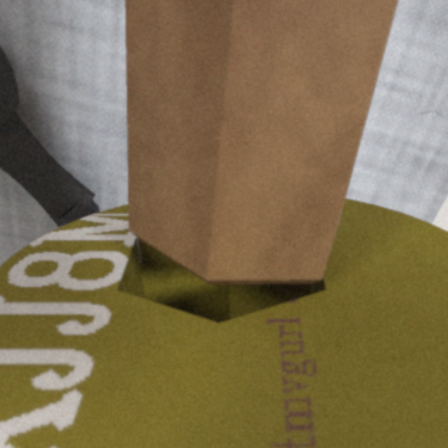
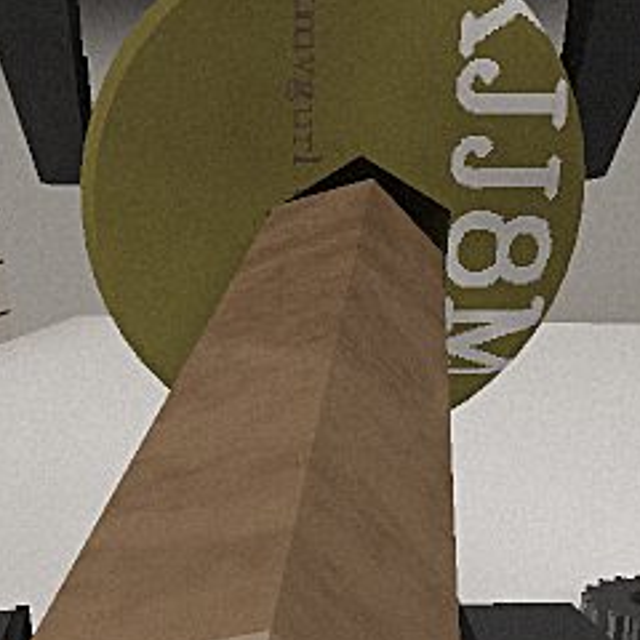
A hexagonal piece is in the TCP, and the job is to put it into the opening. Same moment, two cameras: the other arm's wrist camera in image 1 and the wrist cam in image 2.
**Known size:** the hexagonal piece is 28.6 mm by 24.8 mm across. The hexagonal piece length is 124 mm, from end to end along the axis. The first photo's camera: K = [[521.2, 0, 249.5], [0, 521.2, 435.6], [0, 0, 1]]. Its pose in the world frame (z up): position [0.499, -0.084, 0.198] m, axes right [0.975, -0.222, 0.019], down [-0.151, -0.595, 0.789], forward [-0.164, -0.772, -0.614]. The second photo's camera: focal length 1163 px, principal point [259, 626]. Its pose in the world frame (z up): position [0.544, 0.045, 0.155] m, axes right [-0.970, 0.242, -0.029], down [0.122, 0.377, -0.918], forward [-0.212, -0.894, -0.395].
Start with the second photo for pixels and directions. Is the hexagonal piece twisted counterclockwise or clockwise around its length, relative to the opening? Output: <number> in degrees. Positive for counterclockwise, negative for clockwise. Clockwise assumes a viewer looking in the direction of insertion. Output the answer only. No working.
-14

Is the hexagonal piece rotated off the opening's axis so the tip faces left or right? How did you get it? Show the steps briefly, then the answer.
Tip at [345, 277]
50 mm back along its center line: [317, 394]
If it were straight, that would be at [385, 394]
The difference has a component of 67.5 px left
At about 9.22 px/mm, that's 67.5 / 9.22 = 7.3 mm
Its rear end leans asin(7.3 / 50) = 8° that way, so its tip points right
Answer: right

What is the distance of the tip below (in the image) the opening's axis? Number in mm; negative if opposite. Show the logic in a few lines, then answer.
Tip at [345, 277], opening at [357, 265]
Gap along the axis ≈ 2.4 mm
Pushed straight in, it lands at [343, 273]
Its miss has a component of 7.5 px down in the image
Scale that way ≈ 6.94 px/mm
Offset = 7.5 / 6.94 = 1.1 mm
Answer: 1.1

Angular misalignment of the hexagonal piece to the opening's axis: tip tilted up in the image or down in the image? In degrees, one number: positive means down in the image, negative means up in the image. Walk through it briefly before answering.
Tip at [345, 277]
50 mm back along its center line: [317, 394]
If it were straight, that would be at [385, 394]
The difference has a component of 1.7 px down in the image
At about 8.88 px/mm, that's 1.7 / 8.88 = 0.2 mm
Its rear end leans asin(0.2 / 50) = 0° that way
Answer: 0
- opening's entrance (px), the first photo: [223, 261]
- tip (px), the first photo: [237, 241]
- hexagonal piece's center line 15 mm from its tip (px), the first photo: [254, 114]
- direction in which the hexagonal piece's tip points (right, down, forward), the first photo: [-0.15, 0.71, 0.69]
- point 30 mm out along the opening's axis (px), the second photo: [379, 324]
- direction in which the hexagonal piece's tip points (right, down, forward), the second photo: [0.12, -0.51, 0.85]
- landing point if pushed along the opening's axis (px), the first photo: [237, 258]
